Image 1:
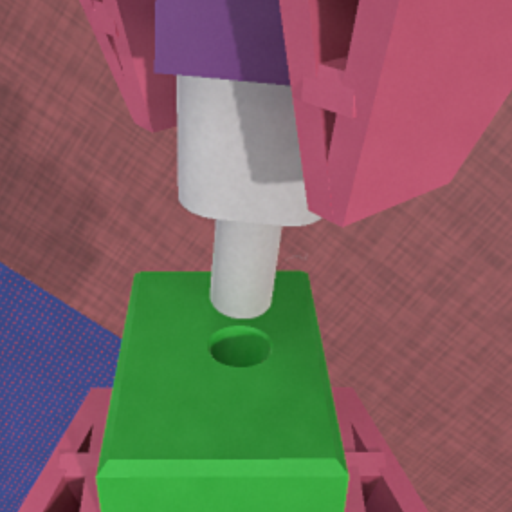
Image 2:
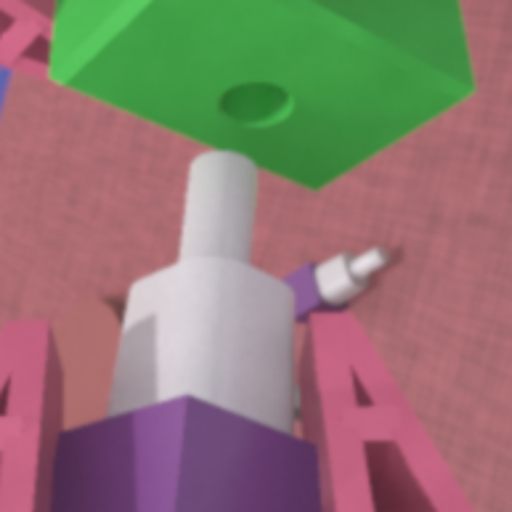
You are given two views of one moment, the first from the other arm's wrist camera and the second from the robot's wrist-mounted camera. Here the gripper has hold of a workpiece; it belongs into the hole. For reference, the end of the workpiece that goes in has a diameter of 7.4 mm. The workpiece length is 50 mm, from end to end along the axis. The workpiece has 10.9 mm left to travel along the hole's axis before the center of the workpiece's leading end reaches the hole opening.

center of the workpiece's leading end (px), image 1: (240, 299)
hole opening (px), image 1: (240, 345)
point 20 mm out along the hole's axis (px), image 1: (241, 212)
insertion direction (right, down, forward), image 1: [0.01, 0.84, 0.54]
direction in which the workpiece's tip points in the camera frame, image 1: [-0.07, 0.80, 0.60]
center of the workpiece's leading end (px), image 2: (224, 168)
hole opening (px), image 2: (255, 105)
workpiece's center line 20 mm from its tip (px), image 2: (207, 338)
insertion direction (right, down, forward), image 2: [0.00, -0.84, 0.54]
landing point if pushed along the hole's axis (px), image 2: (223, 89)
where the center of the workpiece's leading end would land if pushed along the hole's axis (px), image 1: (239, 369)

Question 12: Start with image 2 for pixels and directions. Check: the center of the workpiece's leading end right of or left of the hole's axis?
left

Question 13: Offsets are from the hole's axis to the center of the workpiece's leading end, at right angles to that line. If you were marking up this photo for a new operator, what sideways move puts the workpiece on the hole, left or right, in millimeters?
Right, 3.7 mm

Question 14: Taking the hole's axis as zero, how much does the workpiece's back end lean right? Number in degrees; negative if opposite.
-6

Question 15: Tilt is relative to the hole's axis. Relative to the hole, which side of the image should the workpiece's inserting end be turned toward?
Left

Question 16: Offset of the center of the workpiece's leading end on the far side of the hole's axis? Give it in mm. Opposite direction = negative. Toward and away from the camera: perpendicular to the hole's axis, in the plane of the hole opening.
-3.4

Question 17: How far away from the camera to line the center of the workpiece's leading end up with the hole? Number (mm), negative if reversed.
3.4
